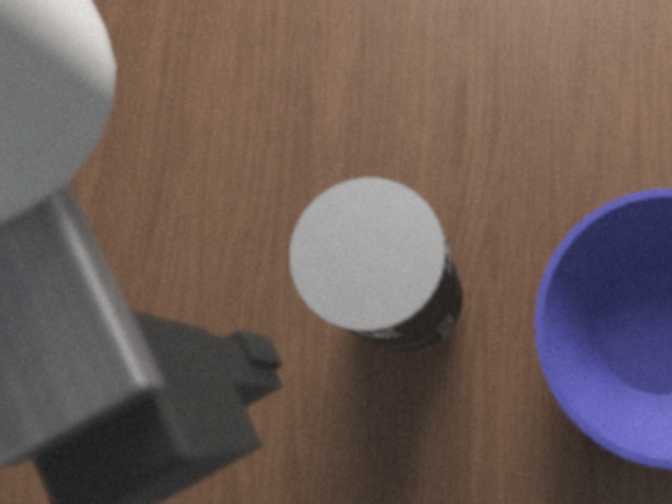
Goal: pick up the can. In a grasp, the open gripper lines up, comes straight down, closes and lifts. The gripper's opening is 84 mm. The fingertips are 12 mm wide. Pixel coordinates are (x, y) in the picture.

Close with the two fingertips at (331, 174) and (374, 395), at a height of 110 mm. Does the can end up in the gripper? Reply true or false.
true
